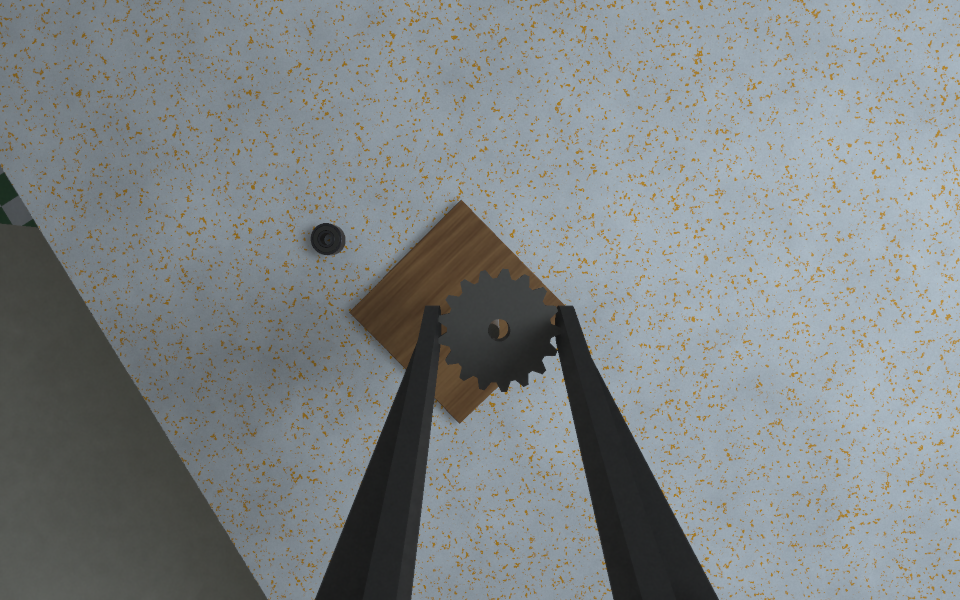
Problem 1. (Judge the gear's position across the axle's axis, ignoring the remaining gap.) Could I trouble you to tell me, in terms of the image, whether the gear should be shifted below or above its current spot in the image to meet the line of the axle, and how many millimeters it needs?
Below, 2.9 mm
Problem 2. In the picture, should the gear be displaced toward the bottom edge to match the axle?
Yes
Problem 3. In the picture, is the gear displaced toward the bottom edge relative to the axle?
No
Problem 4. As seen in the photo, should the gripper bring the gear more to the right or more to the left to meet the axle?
It should bring it more to the left.
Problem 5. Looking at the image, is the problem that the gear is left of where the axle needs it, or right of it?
It's right of it.
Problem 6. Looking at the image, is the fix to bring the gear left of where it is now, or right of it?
The fix is to bring it left.
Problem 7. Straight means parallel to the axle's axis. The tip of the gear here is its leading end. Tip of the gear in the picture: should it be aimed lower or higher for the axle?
higher
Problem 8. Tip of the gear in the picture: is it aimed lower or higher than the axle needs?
lower
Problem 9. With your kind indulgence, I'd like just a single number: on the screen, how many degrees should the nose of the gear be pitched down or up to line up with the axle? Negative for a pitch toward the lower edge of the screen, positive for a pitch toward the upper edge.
+3°
